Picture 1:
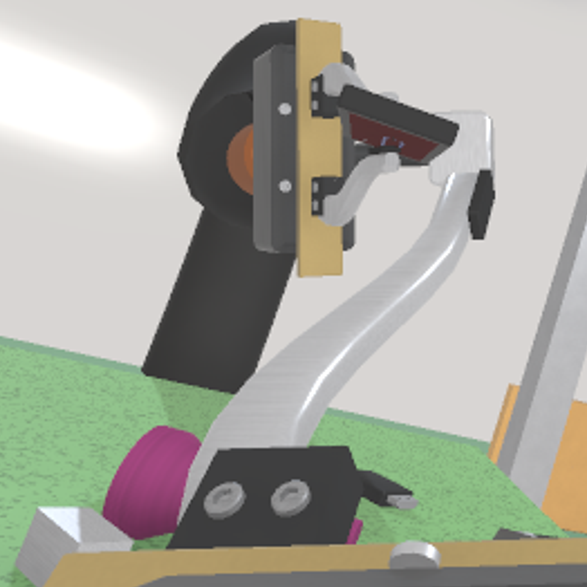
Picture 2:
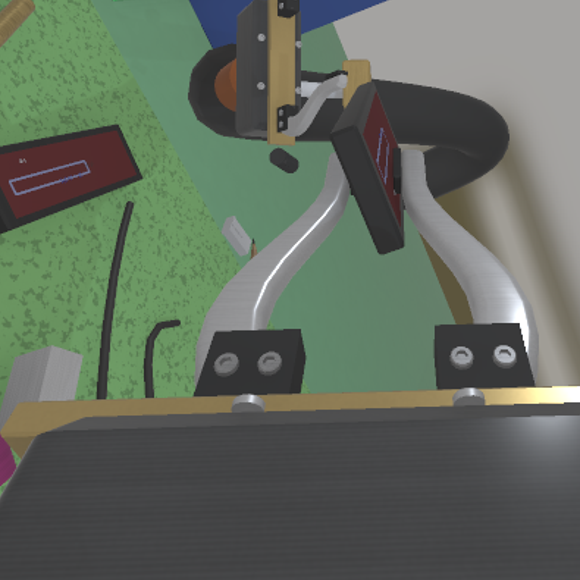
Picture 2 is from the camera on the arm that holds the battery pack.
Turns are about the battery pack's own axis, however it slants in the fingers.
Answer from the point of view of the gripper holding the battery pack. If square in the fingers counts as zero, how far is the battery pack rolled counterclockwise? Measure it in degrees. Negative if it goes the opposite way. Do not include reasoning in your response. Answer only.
19
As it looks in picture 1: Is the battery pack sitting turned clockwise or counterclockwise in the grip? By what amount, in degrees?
19° clockwise
